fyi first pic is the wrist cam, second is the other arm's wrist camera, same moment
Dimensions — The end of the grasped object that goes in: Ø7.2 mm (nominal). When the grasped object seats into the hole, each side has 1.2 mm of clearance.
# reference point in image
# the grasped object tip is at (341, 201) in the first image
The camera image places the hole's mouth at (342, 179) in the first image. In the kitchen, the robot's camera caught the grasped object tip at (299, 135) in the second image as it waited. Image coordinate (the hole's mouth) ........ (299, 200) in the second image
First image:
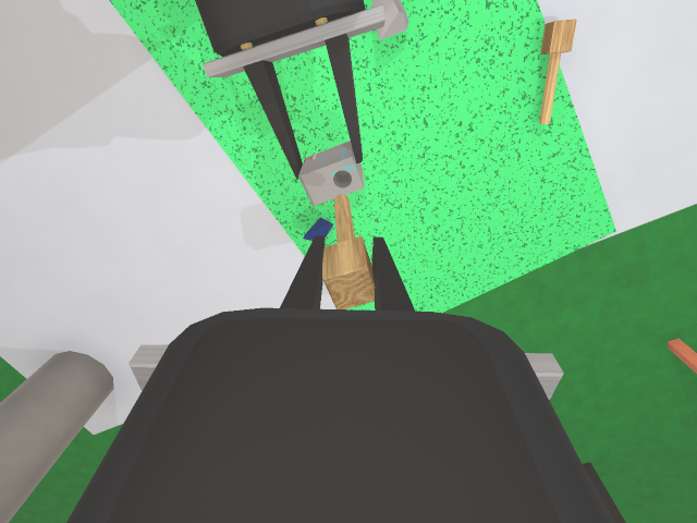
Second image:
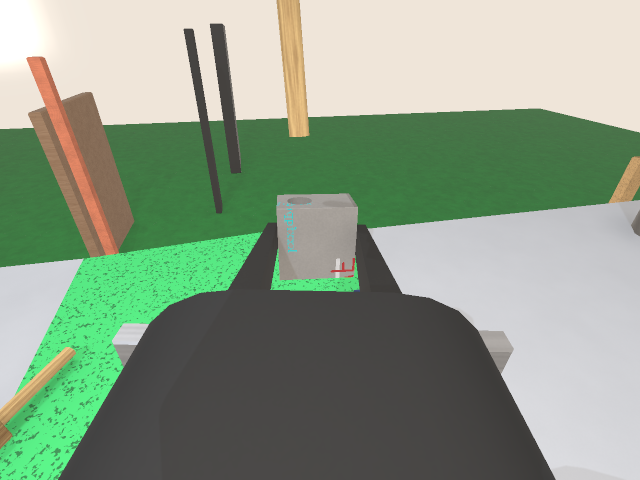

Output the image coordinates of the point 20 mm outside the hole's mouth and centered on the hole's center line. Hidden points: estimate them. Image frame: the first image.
(341, 195)
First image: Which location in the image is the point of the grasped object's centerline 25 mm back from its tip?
(344, 227)
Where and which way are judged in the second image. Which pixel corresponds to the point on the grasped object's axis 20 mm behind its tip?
(294, 74)
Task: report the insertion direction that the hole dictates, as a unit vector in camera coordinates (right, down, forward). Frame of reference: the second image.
[-0.01, 0.91, 0.41]
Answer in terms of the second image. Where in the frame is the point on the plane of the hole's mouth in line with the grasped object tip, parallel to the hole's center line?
(300, 199)
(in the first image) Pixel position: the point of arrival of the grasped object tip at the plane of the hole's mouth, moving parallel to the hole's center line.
(343, 182)
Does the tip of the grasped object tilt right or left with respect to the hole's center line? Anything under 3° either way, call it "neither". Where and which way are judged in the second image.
Right
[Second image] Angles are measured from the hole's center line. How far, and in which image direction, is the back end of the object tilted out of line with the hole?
4° to the left
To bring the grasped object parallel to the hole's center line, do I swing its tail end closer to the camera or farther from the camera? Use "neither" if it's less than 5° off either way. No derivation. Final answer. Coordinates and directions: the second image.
neither
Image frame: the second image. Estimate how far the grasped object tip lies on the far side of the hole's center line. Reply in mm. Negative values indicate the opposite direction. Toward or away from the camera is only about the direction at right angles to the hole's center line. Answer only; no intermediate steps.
2
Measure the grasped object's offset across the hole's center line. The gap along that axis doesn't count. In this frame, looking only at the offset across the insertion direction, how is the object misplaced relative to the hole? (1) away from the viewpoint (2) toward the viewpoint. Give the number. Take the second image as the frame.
1
